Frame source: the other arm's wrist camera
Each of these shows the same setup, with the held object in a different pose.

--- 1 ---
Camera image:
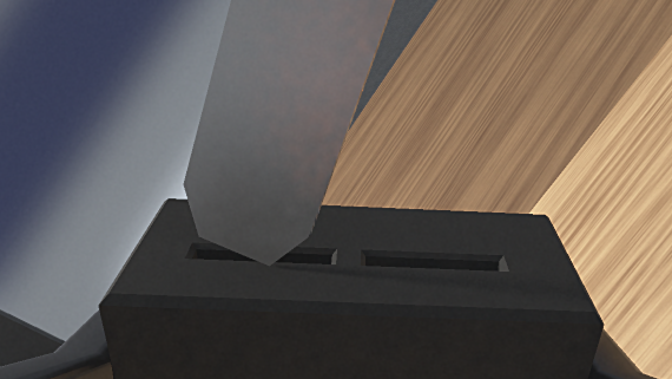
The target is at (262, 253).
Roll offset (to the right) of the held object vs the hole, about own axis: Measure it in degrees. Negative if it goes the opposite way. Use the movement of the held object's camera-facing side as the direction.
-11

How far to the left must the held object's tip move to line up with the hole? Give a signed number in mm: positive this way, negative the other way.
-5

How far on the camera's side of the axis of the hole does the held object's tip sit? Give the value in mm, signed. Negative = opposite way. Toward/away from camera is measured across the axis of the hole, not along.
+2

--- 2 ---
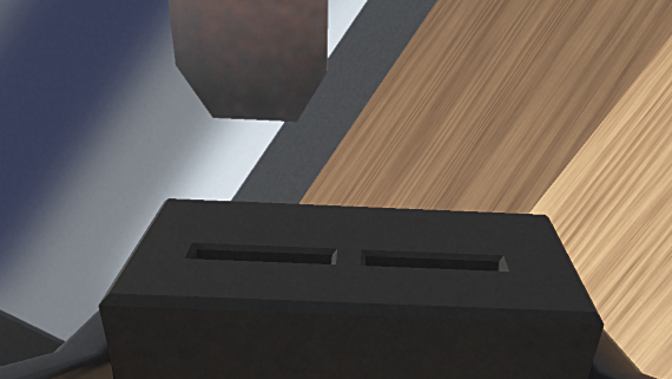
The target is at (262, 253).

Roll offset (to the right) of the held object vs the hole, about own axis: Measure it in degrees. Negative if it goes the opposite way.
0

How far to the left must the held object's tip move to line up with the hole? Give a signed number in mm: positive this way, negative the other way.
0

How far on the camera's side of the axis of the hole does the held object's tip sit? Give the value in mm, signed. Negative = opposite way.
0

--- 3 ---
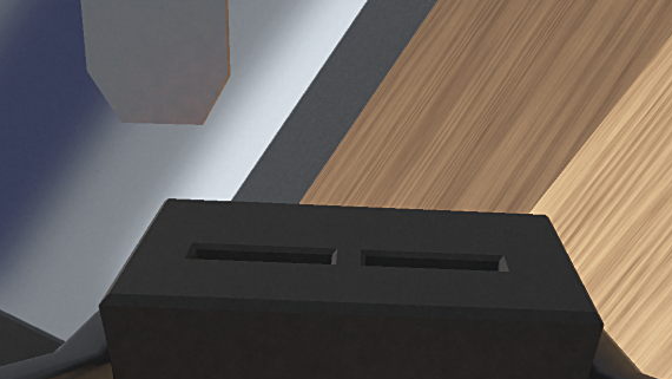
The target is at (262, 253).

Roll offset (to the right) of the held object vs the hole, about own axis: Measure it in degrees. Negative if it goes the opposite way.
-2

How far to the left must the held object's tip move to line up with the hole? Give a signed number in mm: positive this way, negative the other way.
-15

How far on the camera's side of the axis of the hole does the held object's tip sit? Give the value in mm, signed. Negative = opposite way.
-8

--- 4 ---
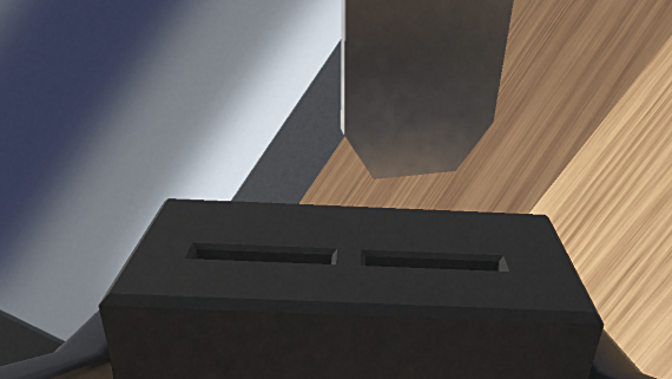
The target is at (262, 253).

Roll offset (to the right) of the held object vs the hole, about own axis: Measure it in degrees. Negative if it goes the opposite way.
+15

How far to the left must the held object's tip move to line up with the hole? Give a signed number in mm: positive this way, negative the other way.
+25

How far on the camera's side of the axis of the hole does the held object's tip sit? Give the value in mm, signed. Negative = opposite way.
+9

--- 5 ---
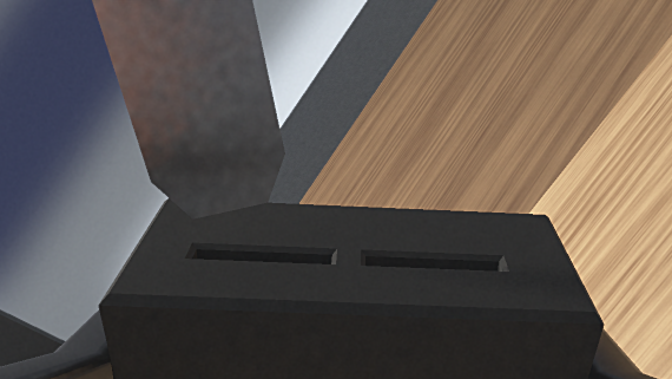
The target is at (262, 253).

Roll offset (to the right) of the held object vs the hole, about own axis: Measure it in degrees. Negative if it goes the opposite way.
+15

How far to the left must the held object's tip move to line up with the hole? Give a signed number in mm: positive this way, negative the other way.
-5

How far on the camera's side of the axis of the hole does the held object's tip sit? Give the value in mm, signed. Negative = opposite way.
-3
